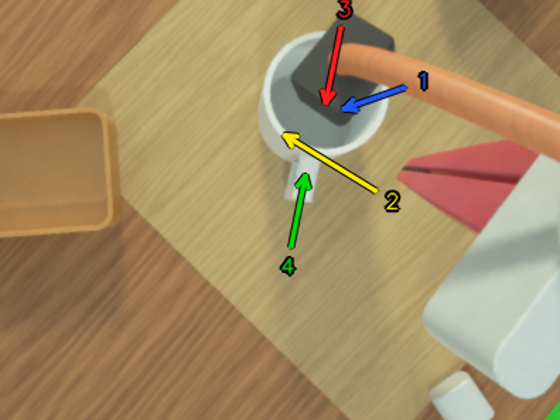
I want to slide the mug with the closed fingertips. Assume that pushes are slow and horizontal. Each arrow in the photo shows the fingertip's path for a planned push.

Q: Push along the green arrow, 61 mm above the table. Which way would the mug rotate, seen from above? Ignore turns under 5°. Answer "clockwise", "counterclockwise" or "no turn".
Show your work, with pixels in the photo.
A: The push goes from [291, 246] to [305, 175].
In the photo, it goes mostly up.
The center of mass is at [312, 115]. Projected to the push's height, it's at [317, 110].
The push's line passes through the center of mass.
Pushing up, through the center of mass, slides it with almost no turn.
Answer: no turn
